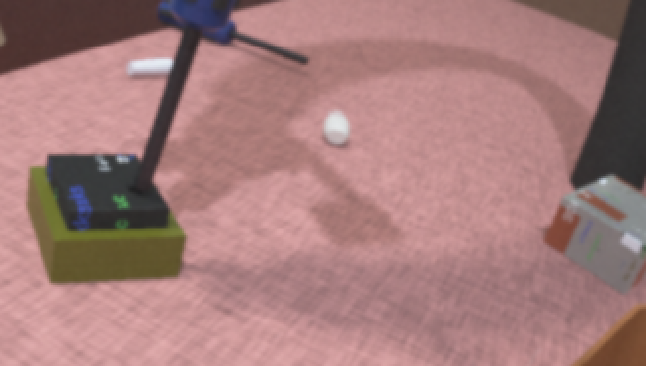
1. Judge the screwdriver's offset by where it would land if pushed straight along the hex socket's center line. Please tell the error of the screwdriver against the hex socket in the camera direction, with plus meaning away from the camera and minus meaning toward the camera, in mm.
-4.2 mm
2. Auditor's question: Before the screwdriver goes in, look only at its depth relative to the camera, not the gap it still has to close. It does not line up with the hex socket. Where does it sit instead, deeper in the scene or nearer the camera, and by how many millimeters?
Nearer the camera, 4.2 mm
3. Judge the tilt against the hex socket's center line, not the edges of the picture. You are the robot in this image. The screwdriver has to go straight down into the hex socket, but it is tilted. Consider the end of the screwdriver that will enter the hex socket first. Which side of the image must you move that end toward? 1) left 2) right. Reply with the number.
2
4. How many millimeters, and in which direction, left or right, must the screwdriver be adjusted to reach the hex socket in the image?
1.5 mm, left
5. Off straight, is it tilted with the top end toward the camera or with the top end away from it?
Top toward
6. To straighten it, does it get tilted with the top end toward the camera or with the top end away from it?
Top away
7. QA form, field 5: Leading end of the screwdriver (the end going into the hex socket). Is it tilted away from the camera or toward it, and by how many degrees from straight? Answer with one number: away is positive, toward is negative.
4°
